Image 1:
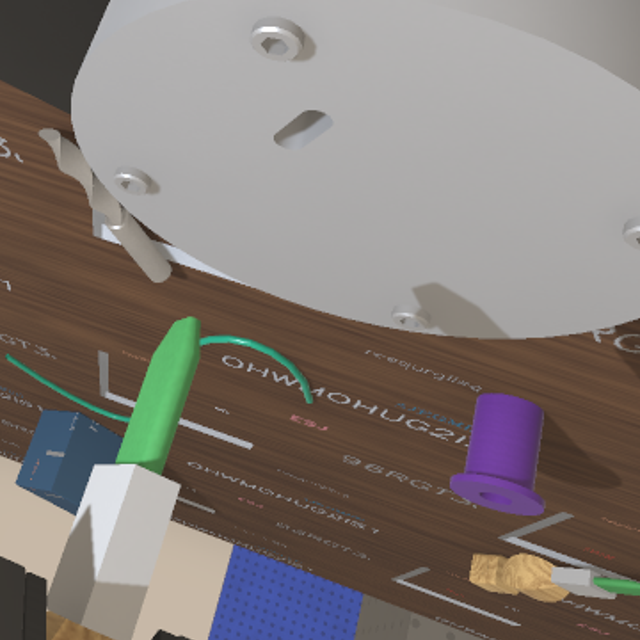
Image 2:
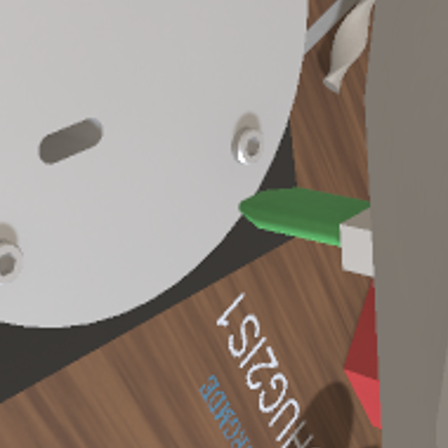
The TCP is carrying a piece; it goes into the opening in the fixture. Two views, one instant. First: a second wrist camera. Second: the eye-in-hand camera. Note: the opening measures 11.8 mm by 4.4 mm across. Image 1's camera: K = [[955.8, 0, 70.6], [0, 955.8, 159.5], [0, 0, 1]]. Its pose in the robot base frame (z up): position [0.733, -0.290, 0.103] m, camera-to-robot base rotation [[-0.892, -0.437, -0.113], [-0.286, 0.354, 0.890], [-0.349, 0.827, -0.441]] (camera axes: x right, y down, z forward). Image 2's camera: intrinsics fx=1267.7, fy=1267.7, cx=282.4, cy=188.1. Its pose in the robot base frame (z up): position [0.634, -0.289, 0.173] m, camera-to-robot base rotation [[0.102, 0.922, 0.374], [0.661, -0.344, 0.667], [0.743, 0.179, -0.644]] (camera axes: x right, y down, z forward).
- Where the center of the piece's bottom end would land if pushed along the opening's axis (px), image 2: (104, 163)
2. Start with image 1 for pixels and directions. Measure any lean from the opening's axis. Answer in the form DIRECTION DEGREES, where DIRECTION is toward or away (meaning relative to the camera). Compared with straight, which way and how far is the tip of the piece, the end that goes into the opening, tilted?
toward 3
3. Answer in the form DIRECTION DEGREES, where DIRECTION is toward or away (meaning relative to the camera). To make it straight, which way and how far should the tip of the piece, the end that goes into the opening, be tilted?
away 3
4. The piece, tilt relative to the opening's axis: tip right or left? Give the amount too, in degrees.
Right, 1°
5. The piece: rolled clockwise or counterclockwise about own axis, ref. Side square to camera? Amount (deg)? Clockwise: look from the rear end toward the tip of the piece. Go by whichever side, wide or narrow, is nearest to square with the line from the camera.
Clockwise, 20°
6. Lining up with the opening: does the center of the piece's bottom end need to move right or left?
Right
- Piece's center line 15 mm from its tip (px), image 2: (344, 221)
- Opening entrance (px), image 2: (71, 140)
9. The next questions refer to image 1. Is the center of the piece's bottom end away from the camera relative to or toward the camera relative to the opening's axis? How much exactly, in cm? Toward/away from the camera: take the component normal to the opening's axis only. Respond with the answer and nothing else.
Away, 0.3 cm
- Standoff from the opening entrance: 3.0 cm
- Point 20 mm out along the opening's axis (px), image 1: (264, 259)
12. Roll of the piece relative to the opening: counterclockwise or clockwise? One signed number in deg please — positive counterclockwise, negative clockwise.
-3
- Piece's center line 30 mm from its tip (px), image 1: (105, 563)
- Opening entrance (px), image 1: (302, 130)
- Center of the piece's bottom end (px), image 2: (252, 201)
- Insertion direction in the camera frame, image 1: [0.35, -0.83, 0.44]
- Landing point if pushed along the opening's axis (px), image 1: (250, 127)
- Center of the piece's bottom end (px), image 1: (187, 321)
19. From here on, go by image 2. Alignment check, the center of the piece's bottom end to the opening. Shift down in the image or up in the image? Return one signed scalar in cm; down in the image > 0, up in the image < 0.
-0.2
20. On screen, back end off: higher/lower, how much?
Higher, 2°
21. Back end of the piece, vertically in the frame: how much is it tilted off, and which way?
2°, up
